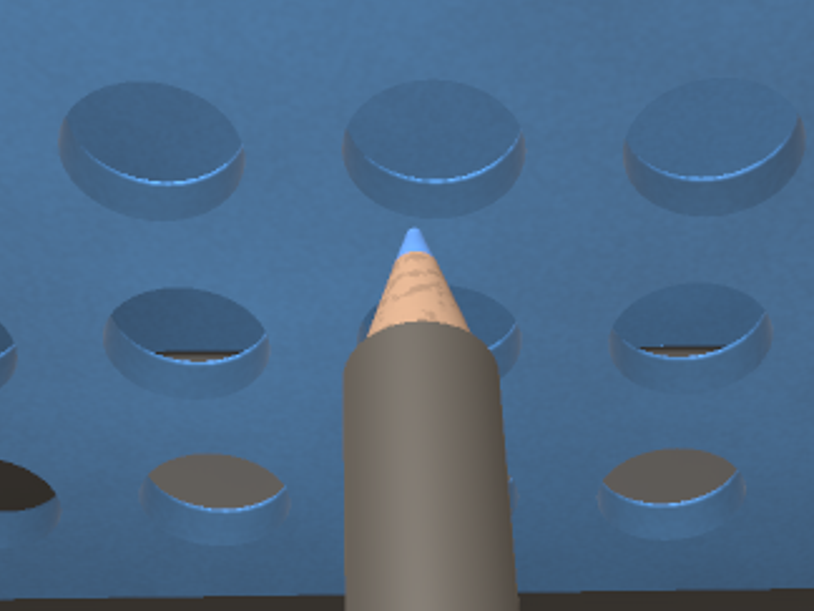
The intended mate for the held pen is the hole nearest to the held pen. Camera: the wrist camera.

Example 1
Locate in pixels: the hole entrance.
[434, 151]
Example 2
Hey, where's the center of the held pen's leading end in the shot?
[414, 233]
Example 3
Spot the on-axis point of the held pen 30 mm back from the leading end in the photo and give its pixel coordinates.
[429, 542]
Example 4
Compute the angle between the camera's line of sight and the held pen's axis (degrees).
39°
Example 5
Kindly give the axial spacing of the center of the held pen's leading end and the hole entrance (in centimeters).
1.03 cm
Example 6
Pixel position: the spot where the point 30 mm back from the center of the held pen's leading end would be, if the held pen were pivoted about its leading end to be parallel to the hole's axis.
[412, 569]
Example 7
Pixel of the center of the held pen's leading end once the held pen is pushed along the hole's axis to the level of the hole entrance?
[414, 136]
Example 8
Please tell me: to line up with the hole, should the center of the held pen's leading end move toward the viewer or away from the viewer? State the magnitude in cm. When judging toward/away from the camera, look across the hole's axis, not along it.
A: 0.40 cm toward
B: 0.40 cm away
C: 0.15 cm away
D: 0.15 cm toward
C
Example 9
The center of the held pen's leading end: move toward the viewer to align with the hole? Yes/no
no
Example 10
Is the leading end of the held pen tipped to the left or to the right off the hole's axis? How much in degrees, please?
left, 2°
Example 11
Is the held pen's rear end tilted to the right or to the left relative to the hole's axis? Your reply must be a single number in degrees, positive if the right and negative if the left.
+2
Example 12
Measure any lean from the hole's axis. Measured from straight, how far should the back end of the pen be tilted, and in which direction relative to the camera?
5°, away from the camera
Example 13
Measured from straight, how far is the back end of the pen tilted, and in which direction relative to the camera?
5°, toward the camera
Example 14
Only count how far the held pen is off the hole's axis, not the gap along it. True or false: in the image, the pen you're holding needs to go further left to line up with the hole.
False
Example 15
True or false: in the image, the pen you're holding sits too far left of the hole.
True
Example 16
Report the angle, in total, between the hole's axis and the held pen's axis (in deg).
5°
